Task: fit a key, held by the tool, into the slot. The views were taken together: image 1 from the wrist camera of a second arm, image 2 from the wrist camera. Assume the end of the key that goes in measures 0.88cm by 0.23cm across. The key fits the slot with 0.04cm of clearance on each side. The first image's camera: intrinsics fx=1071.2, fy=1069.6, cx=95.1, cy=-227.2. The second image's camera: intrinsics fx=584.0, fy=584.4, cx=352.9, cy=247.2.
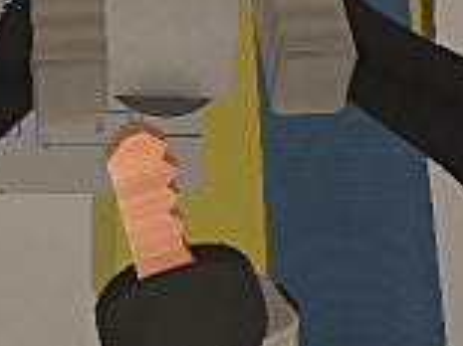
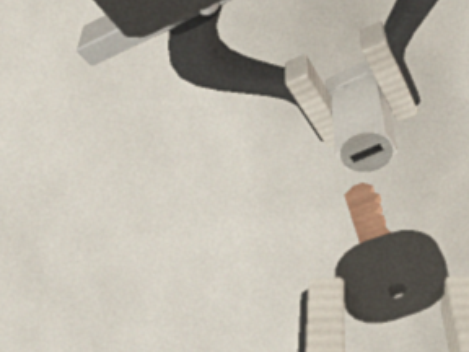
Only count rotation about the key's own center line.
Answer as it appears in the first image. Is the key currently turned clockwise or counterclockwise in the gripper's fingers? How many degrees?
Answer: clockwise, 16.1°
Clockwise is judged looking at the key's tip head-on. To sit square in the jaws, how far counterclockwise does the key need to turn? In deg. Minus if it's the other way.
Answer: 16.1
